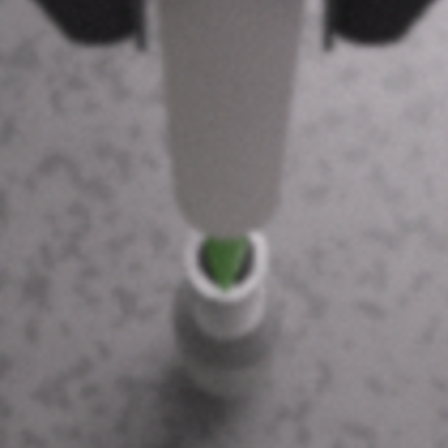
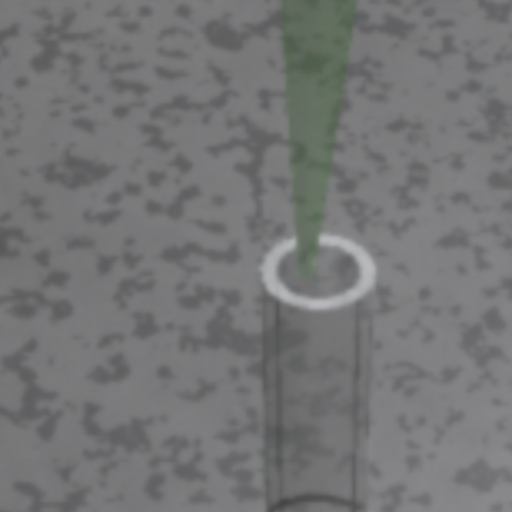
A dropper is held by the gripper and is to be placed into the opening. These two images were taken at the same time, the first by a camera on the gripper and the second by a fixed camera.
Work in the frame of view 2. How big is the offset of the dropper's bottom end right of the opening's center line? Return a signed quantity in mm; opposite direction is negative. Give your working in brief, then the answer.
Leading end at (305, 273), opening at (318, 271)
Gap along the axis ≈ 3.4 mm
Pushed straight in, it lands at (305, 302)
Its miss has a component of 12.6 px left
Scale that way ≈ 10.77 px/mm
Offset = 12.6 / 10.77 = 1.2 mm
=> -1.2
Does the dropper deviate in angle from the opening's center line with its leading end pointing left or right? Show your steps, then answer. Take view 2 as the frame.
Leading end at (305, 273)
20 mm back along its center line: (315, 79)
If it were straight, that would be at (305, 92)
The difference has a component of 9.1 px right
At about 11.74 px/mm, that's 9.1 / 11.74 = 0.8 mm
Its upper end leans asin(0.8 / 20) = 2° that way, so its leading end points left
=> left
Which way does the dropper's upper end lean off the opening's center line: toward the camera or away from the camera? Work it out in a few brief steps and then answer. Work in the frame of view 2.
If it were straight, the dropper would be seen about 50° from end-on
It's seen about 56° from end-on
Its upper end leans 56 - 50 = 6° away from the camera, so its leading end points toward the camera
=> away
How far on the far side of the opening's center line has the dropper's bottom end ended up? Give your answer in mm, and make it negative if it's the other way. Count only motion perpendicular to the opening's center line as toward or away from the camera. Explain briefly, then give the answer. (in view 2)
Leading end at (305, 273), opening at (318, 271)
Gap along the axis ≈ 3.4 mm
Pushed straight in, it lands at (305, 302)
Its miss has a component of 31.3 px toward the camera
Scale that way ≈ 7.09 px/mm
Offset = 31.3 / 7.09 = 4.4 mm
=> -4.4
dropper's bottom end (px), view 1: (225, 288)
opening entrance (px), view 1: (226, 257)
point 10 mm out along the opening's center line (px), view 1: (225, 239)
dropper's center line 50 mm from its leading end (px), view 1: (228, 112)
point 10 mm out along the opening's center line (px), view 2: (318, 186)
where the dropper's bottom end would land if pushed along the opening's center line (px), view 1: (225, 293)
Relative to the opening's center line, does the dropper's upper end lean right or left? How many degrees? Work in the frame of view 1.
right, 1°
